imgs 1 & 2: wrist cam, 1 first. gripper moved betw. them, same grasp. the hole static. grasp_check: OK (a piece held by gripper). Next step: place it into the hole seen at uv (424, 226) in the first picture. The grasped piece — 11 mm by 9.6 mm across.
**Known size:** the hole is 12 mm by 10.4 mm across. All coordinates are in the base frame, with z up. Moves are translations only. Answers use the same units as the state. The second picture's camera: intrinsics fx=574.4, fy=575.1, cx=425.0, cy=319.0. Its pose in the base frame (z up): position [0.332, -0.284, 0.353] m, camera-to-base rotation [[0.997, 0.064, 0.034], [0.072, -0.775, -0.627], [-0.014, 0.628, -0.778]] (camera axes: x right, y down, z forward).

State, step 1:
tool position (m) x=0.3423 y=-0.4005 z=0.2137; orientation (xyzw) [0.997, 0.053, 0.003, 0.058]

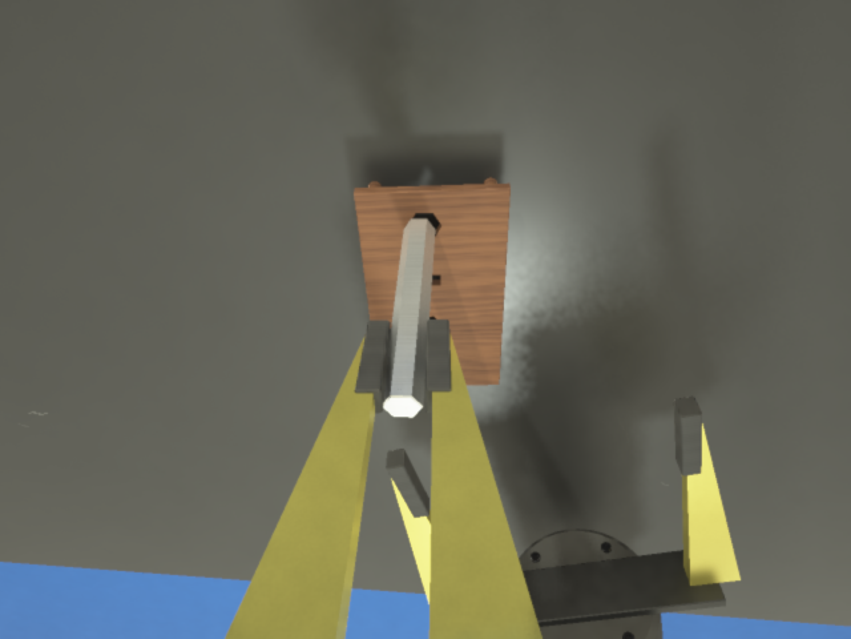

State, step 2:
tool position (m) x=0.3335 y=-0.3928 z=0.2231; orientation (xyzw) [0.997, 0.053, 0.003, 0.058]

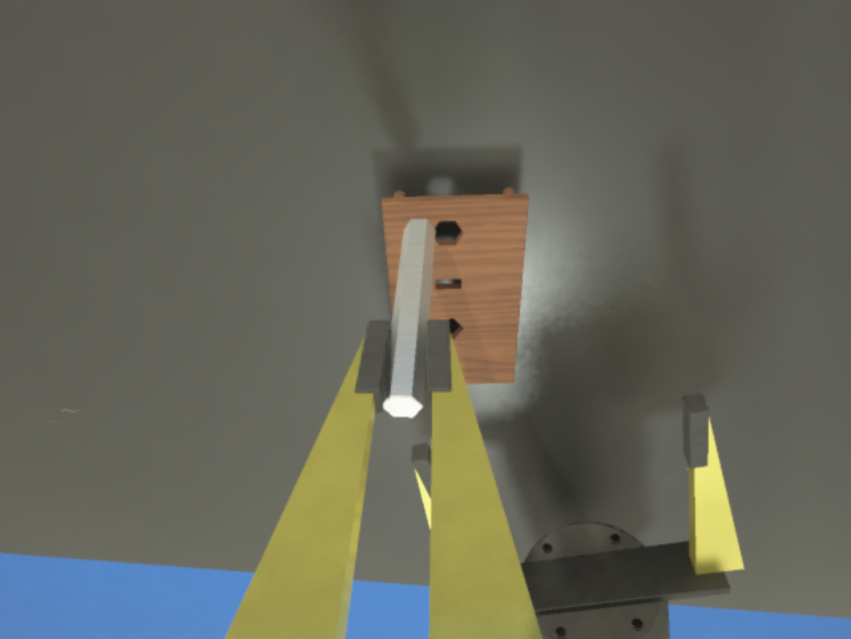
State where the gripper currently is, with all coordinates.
x=0.3335 y=-0.3928 z=0.2231

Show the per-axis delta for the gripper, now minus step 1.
x=-0.0088 y=0.0077 z=0.0094

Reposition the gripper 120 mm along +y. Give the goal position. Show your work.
Now at x=0.3335 y=-0.3928 z=0.2231
Move by x=0.0000 y=0.1200 z=0.0000
x: 0.3335 + 0.0000 = 0.3335
y: -0.3928 + 0.1200 = -0.2728
z: 0.2231 + 0.0000 = 0.2231
=> x=0.3335 y=-0.2728 z=0.2231

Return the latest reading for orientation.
[0.997, 0.053, 0.003, 0.058]
